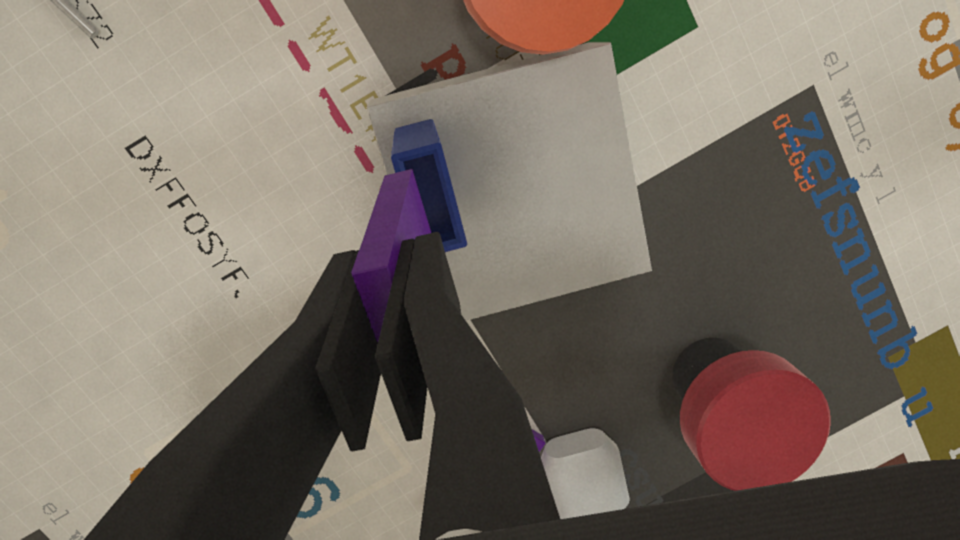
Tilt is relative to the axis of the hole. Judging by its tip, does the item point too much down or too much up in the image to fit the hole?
up

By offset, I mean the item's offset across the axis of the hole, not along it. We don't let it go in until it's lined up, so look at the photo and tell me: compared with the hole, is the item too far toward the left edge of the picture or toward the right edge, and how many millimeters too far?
Toward the left edge, 4.0 mm

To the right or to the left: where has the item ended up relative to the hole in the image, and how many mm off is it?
To the left, 4.0 mm

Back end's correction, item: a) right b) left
a

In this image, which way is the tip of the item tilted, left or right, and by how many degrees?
Right, 6 degrees

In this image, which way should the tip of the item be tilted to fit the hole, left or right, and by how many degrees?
Left, 6 degrees
